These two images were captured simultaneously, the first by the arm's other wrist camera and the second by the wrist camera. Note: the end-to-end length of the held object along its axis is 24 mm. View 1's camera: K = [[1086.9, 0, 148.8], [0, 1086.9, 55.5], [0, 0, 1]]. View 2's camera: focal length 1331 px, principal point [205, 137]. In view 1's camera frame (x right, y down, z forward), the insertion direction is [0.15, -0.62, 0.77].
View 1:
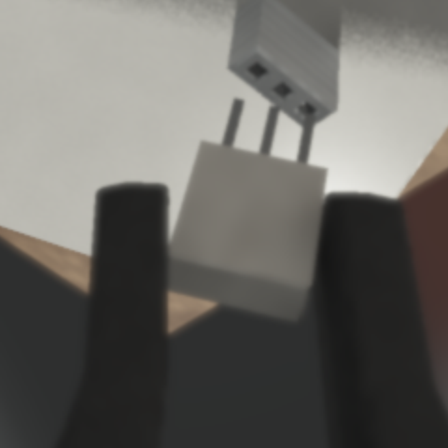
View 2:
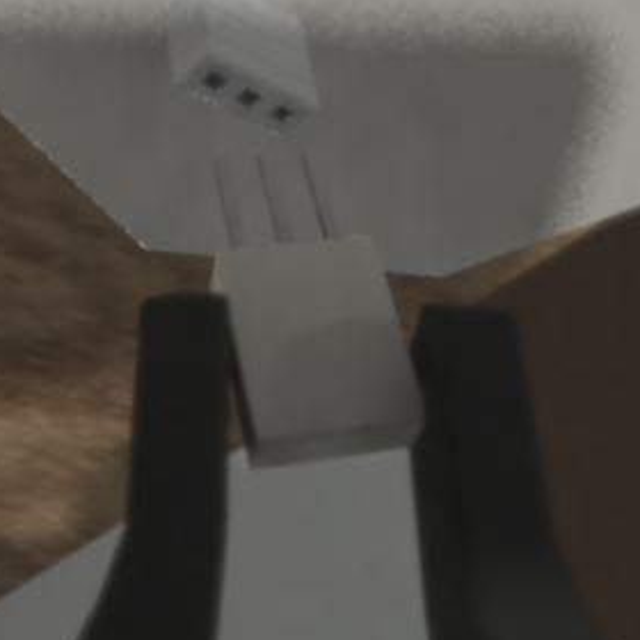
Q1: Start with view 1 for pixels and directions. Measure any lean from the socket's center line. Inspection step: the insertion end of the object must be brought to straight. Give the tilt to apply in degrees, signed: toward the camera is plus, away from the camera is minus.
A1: 4°
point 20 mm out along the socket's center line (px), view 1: [269, 241]
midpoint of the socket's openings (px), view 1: [282, 91]
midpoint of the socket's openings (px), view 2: [248, 99]
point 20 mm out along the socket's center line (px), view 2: [285, 319]

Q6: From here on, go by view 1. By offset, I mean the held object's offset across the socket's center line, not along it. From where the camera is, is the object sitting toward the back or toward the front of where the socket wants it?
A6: front

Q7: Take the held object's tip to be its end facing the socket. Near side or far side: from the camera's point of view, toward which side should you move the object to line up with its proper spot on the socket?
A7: Far side
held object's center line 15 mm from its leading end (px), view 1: [250, 215]
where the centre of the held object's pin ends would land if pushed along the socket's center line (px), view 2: [256, 111]
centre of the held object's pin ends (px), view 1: [274, 110]

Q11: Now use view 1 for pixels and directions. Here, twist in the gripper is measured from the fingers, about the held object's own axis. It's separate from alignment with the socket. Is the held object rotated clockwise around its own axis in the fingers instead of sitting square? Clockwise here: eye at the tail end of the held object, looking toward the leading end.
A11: yes
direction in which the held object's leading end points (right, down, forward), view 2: [-0.18, -0.80, 0.57]

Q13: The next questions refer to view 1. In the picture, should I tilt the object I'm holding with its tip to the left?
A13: Yes

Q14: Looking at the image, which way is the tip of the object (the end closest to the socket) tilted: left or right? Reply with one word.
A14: right
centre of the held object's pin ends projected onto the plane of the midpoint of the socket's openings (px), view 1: [277, 80]

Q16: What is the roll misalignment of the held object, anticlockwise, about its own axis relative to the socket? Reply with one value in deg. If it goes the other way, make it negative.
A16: +36

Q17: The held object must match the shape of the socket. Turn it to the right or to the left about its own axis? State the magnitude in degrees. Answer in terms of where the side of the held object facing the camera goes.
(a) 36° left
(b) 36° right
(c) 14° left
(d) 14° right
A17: b
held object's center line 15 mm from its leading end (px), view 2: [308, 329]
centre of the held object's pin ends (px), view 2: [264, 156]
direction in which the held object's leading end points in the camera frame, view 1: [0.23, -0.56, 0.80]

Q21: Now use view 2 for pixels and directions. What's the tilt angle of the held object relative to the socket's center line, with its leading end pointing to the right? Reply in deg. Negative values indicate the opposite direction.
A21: -4

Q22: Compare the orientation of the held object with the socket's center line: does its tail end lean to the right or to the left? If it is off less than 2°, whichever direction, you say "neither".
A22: right
